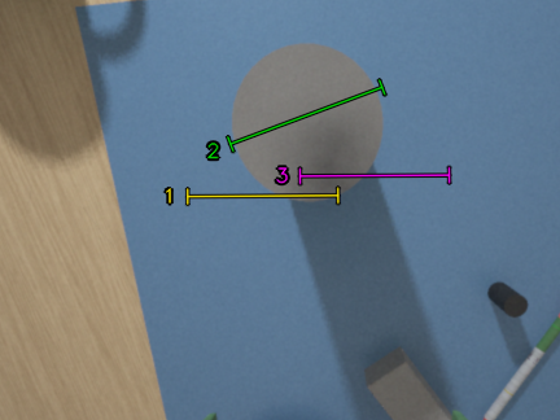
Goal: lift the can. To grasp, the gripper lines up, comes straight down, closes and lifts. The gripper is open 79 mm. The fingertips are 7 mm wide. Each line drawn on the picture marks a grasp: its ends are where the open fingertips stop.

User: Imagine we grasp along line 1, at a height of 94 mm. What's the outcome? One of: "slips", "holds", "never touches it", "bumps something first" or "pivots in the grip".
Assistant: bumps something first
